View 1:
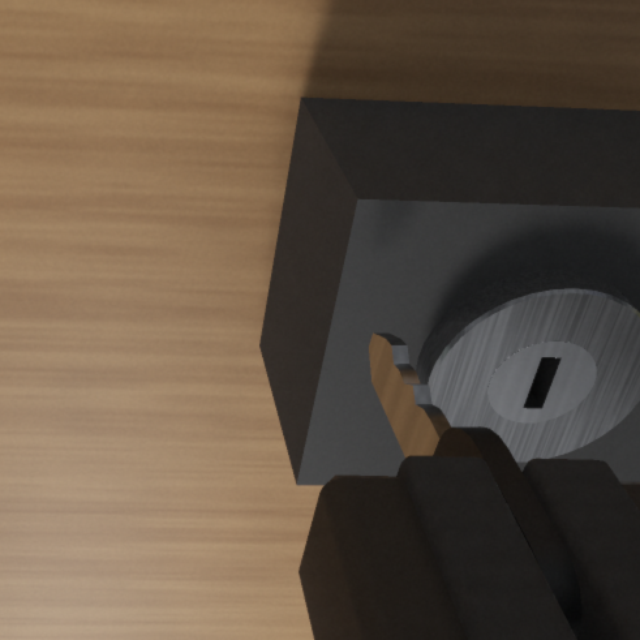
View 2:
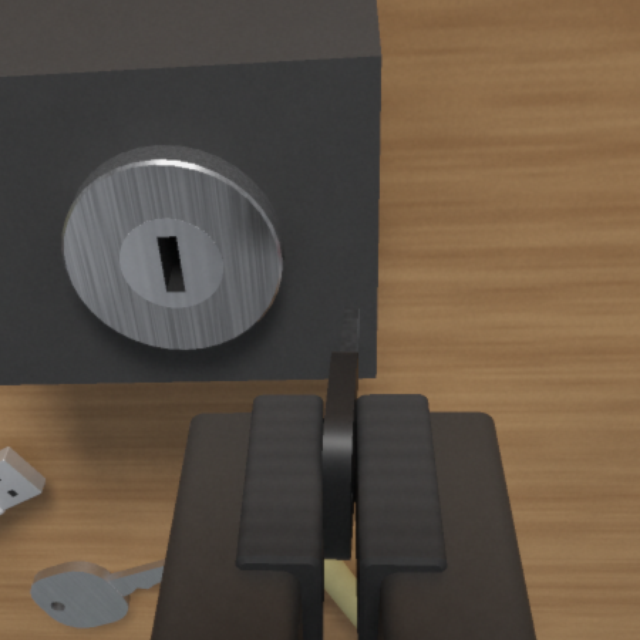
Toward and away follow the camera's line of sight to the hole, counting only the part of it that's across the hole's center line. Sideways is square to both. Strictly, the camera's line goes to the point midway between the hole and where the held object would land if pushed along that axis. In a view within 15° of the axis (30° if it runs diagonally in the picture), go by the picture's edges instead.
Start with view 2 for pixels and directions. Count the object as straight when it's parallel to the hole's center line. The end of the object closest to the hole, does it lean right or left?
It leans right.
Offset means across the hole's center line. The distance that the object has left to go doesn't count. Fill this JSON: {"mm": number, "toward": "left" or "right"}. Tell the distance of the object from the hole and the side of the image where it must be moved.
{"mm": 25, "toward": "left"}
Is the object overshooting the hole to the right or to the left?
right
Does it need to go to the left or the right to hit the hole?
left
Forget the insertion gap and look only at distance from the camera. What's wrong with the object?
Too far from the camera.
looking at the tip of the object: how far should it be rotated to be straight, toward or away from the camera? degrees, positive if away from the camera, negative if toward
-3.6°
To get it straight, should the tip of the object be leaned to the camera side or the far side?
Lean it 3.6° to the camera side.
